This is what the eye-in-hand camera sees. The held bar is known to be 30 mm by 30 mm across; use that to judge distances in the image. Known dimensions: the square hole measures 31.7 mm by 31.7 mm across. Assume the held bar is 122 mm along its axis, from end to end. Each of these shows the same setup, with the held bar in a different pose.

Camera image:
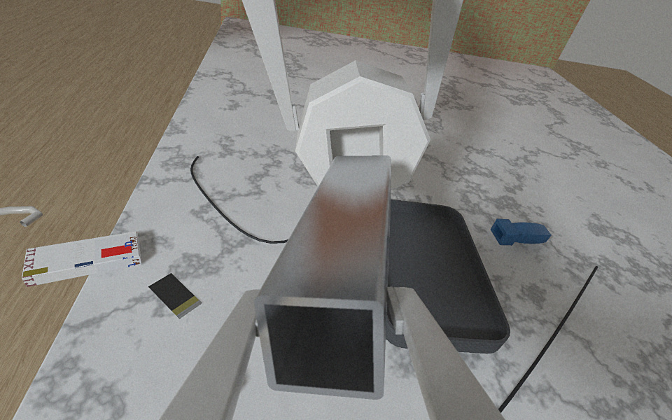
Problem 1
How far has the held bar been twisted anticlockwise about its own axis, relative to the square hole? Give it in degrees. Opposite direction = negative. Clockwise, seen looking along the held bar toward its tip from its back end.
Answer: -1
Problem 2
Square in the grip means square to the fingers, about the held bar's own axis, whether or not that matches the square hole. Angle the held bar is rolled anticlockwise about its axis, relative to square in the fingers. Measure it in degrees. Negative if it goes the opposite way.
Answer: +3
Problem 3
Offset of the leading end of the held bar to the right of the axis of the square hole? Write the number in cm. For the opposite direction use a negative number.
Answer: 0.0
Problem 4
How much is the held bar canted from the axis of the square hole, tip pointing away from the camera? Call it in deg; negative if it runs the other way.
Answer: +14
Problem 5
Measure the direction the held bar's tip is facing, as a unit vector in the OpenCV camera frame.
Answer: [0.15, -0.39, 0.91]

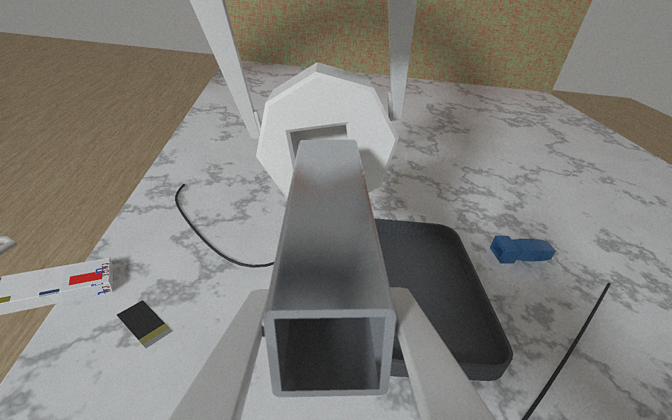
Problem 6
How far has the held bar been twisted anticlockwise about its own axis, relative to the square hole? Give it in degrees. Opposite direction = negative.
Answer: -7
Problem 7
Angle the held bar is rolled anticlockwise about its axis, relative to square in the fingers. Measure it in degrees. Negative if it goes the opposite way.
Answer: 0
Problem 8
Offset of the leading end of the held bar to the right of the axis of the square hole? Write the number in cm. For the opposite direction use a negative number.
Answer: +0.4
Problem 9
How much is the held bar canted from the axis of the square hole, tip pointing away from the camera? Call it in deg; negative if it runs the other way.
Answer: +1
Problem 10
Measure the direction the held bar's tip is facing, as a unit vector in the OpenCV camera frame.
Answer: [-0.02, -0.48, 0.88]

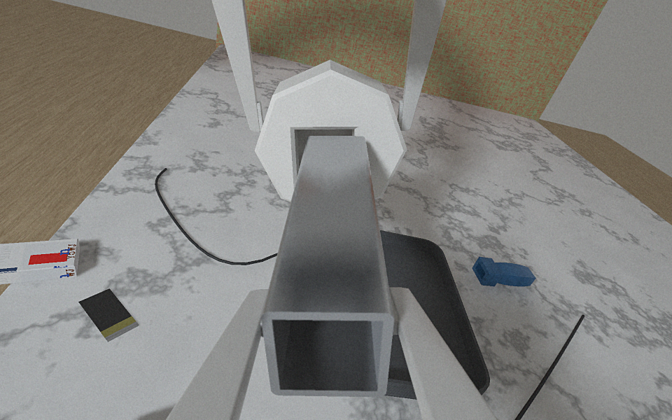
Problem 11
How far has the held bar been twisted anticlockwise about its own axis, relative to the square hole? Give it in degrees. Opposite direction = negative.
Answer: 0
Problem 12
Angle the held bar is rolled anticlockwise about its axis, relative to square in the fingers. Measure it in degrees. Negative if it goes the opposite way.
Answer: 0
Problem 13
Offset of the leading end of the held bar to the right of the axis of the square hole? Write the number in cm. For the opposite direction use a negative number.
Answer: +0.6
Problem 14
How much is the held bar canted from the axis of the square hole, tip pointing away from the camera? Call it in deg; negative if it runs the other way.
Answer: 0
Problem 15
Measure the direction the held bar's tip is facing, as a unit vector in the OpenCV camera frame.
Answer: [0.02, -0.49, 0.87]

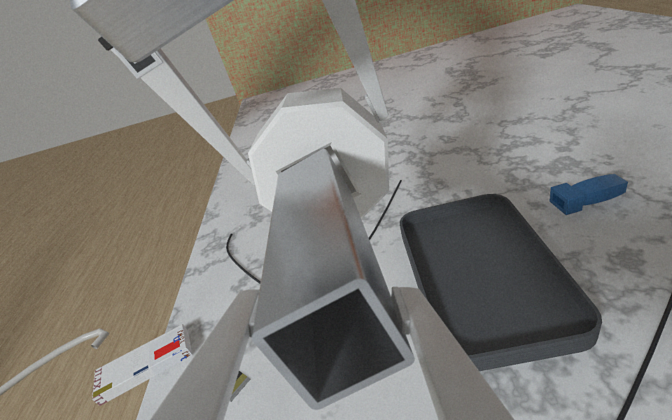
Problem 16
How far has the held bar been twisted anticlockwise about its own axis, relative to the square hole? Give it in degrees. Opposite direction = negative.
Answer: +1
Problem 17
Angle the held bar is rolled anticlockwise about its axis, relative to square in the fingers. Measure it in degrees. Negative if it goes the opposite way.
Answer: +29
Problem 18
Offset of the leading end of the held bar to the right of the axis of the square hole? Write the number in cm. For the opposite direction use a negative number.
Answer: -0.2
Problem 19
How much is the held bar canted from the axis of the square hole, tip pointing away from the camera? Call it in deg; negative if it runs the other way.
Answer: +7
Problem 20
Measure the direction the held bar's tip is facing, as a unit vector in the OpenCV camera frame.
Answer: [-0.09, -0.38, 0.92]

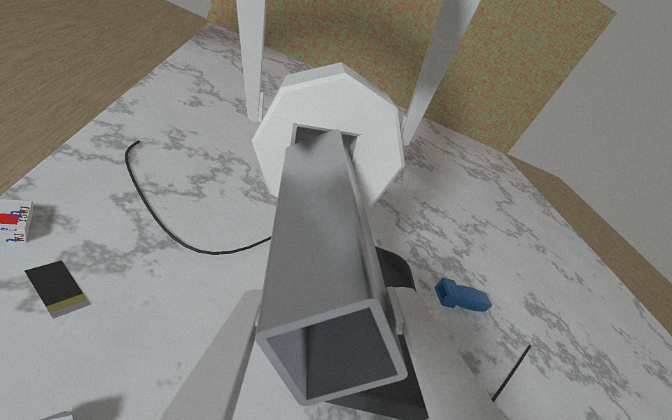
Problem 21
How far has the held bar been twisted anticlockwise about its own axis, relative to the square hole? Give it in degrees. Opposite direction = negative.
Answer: +30
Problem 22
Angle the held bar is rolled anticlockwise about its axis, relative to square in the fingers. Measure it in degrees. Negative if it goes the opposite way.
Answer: +19
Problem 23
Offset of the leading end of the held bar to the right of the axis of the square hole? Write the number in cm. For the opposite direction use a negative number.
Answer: 0.0
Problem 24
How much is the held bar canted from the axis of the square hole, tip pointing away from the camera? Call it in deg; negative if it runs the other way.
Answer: 0
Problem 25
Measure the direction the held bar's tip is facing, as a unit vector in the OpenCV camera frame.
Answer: [-0.06, -0.49, 0.87]

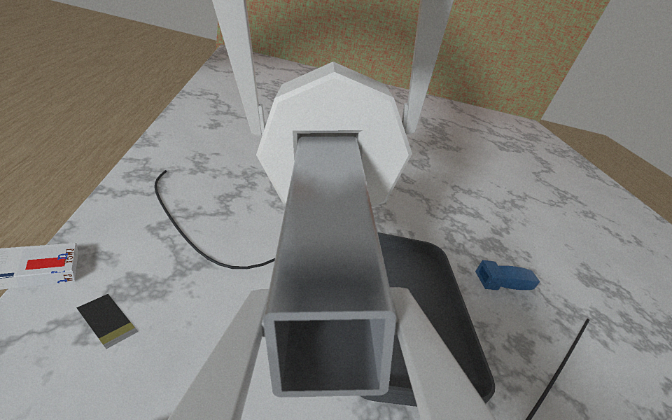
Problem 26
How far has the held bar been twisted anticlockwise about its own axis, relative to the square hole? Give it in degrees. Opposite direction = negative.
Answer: 0
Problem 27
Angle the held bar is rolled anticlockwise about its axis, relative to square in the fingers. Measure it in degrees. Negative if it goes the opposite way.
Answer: 0
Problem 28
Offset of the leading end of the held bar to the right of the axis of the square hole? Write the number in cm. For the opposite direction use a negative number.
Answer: 0.0
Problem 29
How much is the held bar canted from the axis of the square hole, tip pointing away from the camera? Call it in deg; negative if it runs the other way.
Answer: 0
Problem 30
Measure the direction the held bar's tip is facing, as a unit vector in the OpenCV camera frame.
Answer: [-0.02, -0.49, 0.87]
